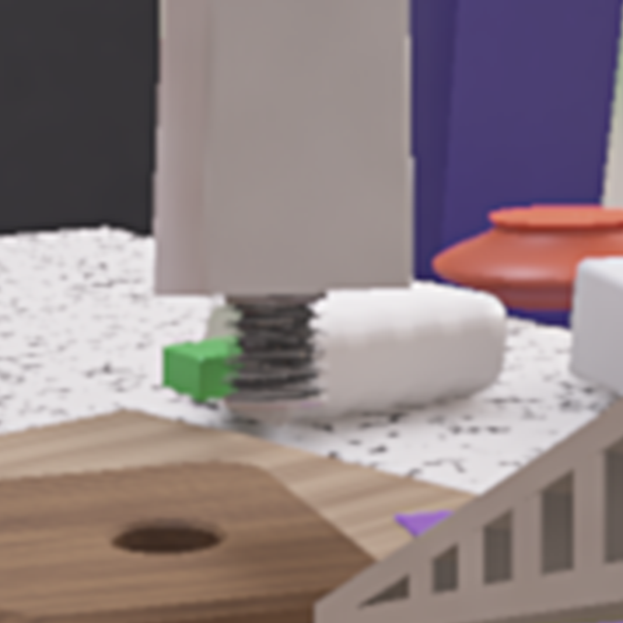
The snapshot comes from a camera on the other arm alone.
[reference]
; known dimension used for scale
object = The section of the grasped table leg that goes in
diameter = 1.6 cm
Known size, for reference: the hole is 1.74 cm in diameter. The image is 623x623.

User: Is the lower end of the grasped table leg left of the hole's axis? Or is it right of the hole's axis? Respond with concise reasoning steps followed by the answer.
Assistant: Tip at (274, 405), hole at (165, 535)
Gap along the axis ≈ 20.4 mm
Pushed straight in, it lands at (271, 538)
Its miss has a component of 105.5 px right
Scale that way ≈ 6.49 px/mm
Offset = 105.5 / 6.49 = 16.3 mm
=> Right
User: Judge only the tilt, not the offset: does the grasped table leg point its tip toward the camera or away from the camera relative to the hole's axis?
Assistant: Toward
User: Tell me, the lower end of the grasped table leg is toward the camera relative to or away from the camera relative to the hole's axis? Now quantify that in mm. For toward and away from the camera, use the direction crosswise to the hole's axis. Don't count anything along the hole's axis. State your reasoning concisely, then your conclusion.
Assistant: Tip at (274, 405), hole at (165, 535)
Gap along the axis ≈ 20.4 mm
Pushed straight in, it lands at (271, 538)
Its miss has a component of 3.7 px toward the camera
Scale that way ≈ 1.9 px/mm
Offset = 3.7 / 1.9 = 1.9 mm
=> Toward, 1.9 mm
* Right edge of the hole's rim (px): (221, 535)
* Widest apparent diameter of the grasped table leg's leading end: 98 px
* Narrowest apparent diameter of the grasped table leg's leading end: 8 px
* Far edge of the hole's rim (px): (167, 520)
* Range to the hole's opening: 23.5 cm
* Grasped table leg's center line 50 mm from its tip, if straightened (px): (282, 27)
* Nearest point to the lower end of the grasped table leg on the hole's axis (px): (164, 404)
